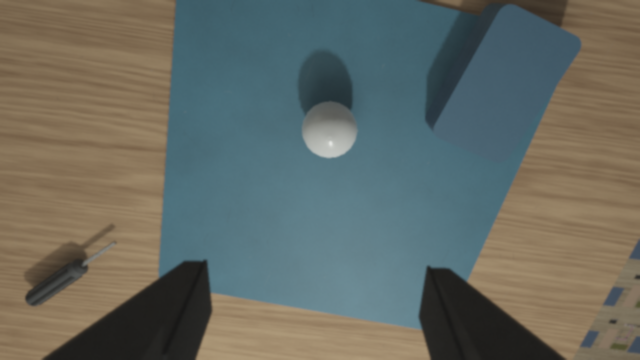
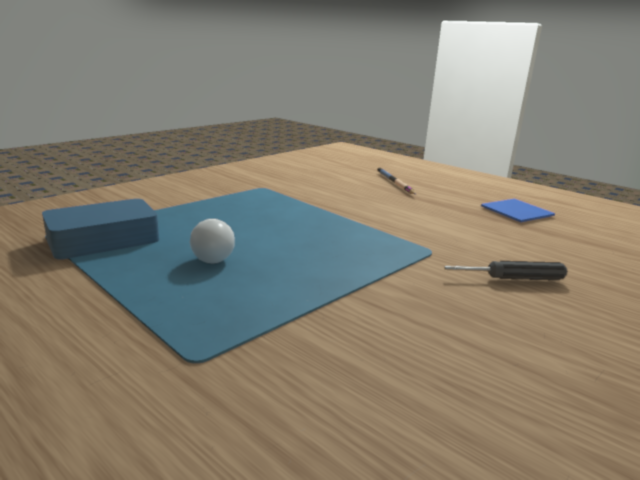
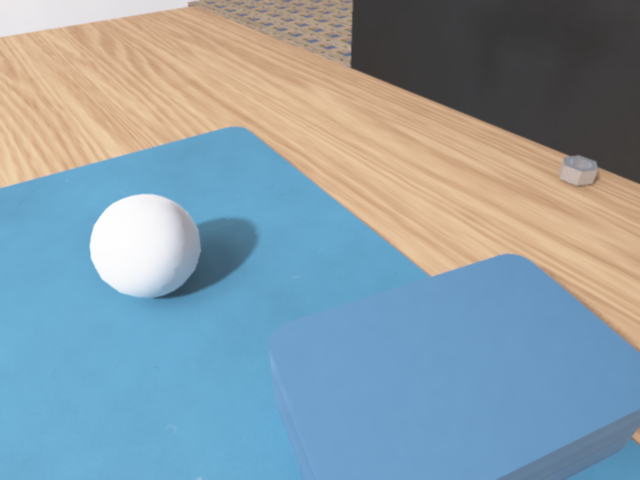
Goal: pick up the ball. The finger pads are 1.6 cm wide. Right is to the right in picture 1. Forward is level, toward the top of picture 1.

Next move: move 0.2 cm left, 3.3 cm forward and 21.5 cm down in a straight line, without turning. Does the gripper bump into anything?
No
